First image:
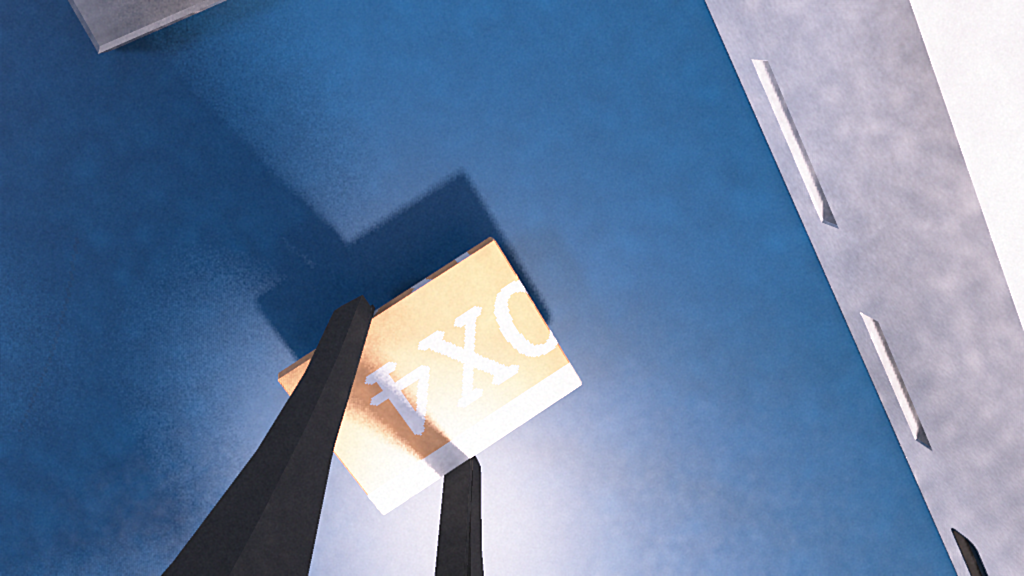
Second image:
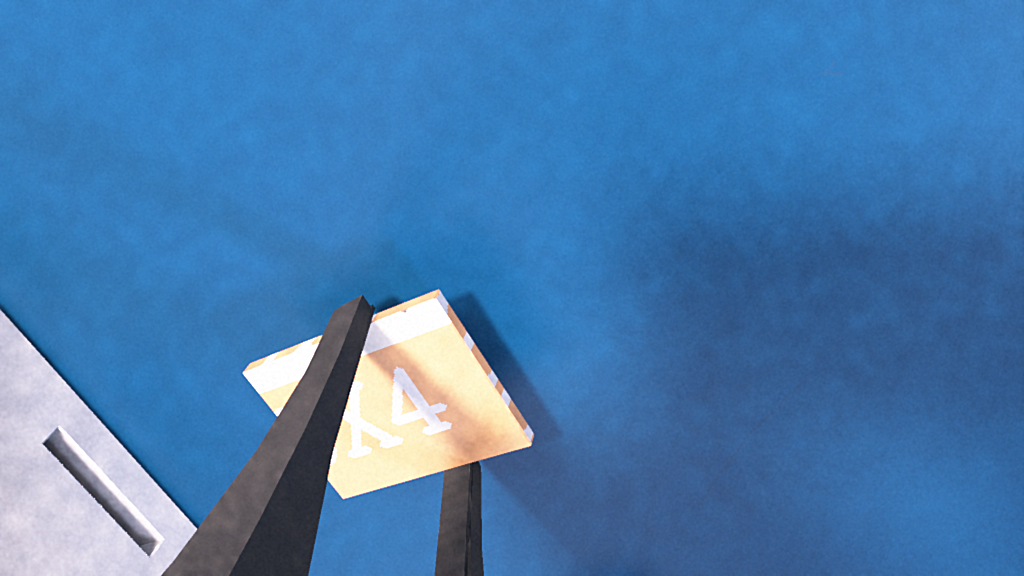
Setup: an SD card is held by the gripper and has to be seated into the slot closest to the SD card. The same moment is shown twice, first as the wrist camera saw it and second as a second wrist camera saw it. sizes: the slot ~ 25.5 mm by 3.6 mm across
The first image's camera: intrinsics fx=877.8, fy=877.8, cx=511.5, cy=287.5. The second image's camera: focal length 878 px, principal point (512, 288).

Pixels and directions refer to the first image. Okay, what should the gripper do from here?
It's lined up and straight, so slide it straight in.

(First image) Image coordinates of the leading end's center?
(538, 312)

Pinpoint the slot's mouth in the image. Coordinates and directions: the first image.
(796, 146)

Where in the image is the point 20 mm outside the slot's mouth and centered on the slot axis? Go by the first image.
(672, 225)

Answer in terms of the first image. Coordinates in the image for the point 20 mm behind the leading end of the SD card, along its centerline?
(409, 395)

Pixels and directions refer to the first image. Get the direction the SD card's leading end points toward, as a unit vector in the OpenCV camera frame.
[0.84, -0.54, 0.05]

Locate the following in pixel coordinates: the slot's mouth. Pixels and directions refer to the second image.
(106, 493)

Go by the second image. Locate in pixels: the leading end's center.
(296, 433)

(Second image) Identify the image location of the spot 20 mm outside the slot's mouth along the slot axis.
(192, 465)

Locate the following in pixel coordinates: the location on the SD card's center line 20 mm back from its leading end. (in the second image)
(410, 395)

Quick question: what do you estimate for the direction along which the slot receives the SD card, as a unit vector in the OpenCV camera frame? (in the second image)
[-0.85, 0.31, 0.43]

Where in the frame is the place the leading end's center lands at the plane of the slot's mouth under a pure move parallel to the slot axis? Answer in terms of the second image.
(105, 496)

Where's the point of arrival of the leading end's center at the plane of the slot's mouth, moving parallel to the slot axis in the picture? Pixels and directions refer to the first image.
(797, 145)
